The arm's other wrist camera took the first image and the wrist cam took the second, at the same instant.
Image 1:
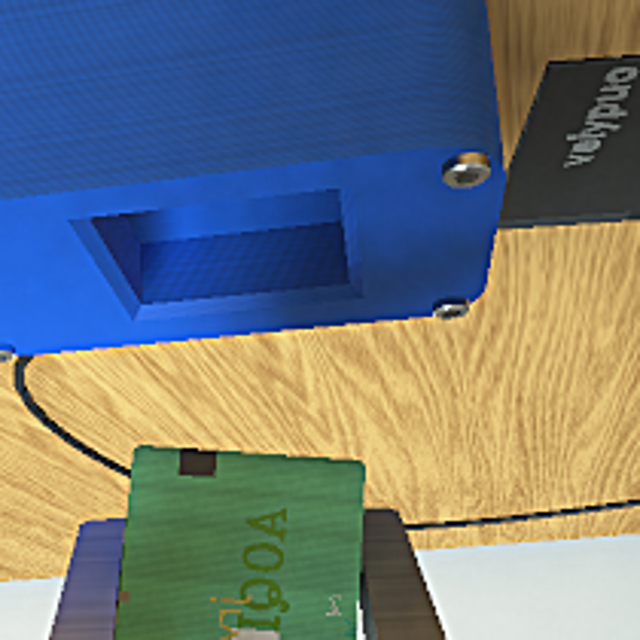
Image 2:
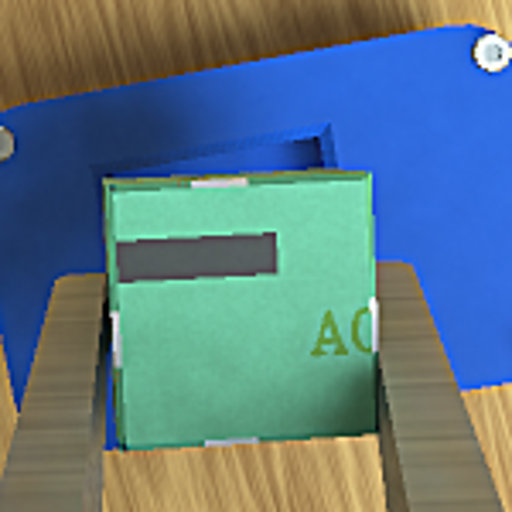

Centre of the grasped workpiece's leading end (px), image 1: (249, 473)
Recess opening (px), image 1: (228, 262)
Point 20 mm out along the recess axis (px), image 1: (234, 387)
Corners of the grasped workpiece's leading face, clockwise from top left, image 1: (140, 444), (359, 459), (341, 498), (157, 485)
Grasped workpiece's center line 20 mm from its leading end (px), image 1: (239, 610)
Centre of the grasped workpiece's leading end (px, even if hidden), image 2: (220, 287)
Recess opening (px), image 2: (231, 262)
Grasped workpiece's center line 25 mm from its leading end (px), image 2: (244, 310)
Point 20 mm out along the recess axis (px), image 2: (231, 280)
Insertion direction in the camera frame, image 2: [0.04, -0.10, 0.99]
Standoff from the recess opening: 32.9 mm
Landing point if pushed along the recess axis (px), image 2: (221, 256)
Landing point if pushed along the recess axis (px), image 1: (239, 265)
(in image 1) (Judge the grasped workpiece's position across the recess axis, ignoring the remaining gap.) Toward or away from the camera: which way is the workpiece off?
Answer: Away from the camera
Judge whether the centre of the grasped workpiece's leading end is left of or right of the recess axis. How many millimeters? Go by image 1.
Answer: Right, 1.6 mm
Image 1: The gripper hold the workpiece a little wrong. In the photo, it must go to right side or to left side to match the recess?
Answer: Left side
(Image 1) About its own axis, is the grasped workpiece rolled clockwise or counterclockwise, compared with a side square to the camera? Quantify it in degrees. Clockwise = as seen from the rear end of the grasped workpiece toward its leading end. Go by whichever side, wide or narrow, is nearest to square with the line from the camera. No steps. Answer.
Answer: Counterclockwise, 0.8°
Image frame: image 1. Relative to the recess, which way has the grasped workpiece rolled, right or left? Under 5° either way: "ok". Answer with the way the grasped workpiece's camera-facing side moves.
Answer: Right
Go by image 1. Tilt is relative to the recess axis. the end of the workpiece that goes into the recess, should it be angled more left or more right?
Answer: left
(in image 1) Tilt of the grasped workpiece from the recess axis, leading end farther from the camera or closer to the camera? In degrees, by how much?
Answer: Closer, 2.2°
